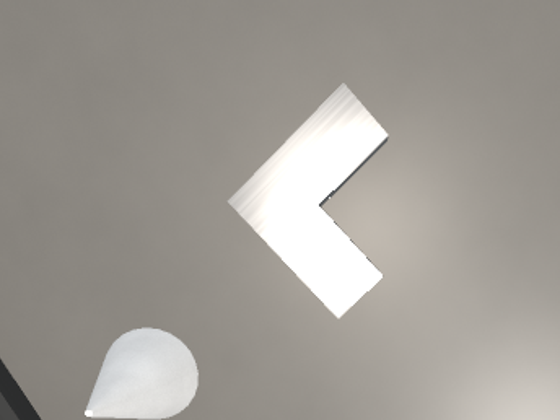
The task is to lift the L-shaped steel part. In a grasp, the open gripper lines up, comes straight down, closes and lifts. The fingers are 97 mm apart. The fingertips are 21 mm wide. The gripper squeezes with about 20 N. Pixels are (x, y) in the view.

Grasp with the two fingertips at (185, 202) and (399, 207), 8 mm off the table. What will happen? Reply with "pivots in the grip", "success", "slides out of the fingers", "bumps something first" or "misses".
success
